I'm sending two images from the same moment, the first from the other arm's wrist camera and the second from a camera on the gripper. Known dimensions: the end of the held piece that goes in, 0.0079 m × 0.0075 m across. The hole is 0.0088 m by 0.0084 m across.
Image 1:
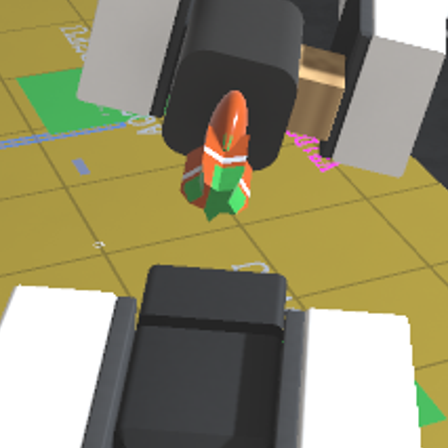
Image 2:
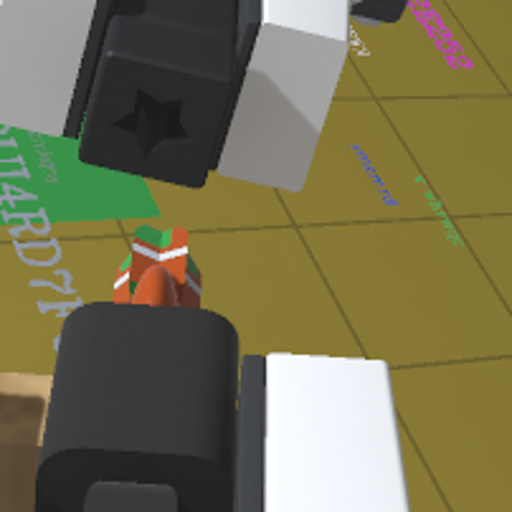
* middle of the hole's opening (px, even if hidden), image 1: (214, 323)
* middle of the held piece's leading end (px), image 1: (214, 202)
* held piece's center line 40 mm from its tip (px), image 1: (242, 27)
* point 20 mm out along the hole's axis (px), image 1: (232, 204)
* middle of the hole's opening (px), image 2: (155, 123)
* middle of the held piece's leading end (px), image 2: (161, 245)
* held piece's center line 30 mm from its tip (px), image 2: (138, 472)
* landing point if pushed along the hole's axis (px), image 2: (173, 128)
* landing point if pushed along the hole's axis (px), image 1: (194, 322)

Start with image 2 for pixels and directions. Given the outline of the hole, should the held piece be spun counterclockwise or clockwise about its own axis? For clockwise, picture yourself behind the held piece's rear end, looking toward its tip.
clockwise

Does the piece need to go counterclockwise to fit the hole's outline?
No

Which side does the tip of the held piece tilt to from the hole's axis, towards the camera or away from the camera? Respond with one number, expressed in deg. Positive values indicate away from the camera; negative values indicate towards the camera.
0

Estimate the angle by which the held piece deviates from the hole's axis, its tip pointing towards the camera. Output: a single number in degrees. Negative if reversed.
0

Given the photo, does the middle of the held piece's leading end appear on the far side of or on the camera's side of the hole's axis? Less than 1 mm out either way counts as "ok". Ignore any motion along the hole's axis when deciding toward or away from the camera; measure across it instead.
ok

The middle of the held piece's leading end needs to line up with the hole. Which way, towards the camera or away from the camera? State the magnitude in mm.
towards, 0.4 mm
